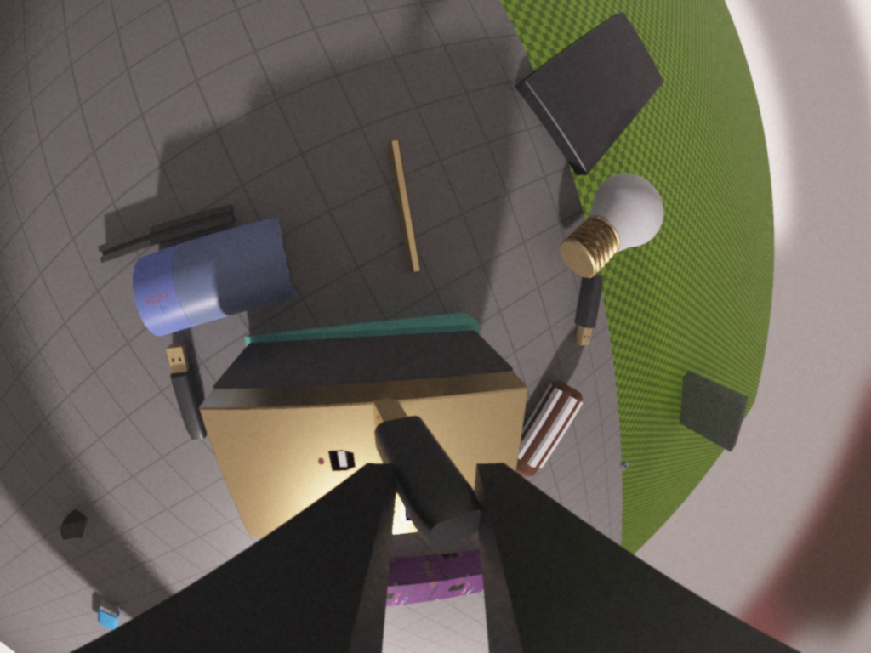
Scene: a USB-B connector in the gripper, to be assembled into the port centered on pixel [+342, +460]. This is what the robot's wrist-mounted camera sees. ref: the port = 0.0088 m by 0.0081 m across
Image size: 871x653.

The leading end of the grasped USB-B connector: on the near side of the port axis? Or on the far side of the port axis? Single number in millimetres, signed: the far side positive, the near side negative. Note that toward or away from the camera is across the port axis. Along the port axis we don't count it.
-19.6
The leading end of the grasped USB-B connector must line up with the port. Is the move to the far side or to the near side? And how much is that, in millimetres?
far side, 19.6 mm
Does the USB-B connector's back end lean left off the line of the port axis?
no
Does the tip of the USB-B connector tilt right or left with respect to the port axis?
left
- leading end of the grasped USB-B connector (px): (385, 409)
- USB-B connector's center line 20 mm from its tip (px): (409, 451)
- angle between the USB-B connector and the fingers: 24.1°
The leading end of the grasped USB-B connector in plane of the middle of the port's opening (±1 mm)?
yes
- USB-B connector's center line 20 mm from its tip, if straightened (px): (391, 451)
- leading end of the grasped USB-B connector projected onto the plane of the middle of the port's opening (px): (385, 408)
